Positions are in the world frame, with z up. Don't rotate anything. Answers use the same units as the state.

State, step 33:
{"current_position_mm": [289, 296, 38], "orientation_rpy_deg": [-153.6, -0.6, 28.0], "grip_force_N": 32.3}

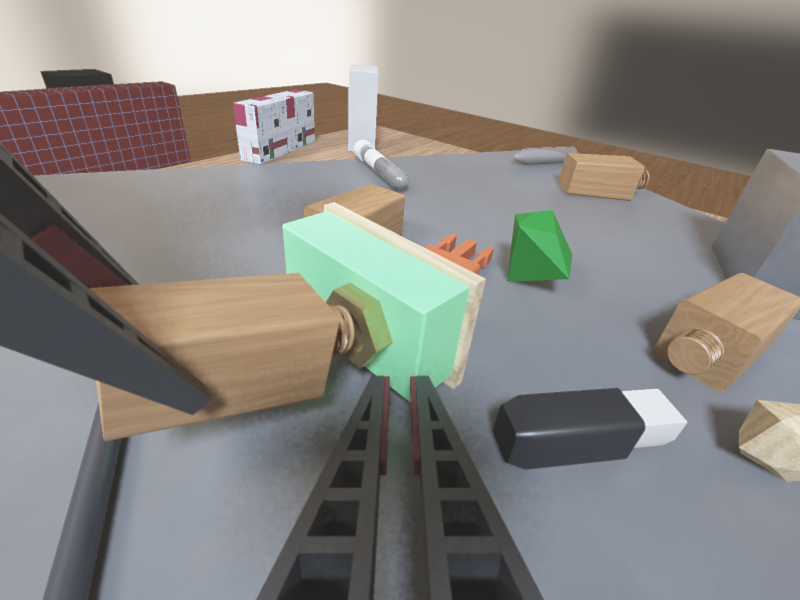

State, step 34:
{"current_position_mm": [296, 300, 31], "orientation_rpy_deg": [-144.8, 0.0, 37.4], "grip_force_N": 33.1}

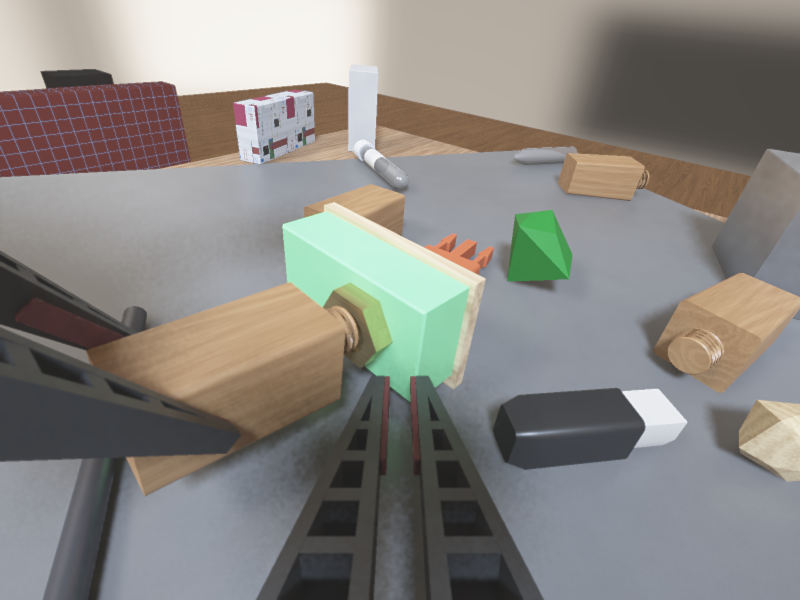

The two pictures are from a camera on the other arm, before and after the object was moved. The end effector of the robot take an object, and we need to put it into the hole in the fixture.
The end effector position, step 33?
[289, 296, 38]
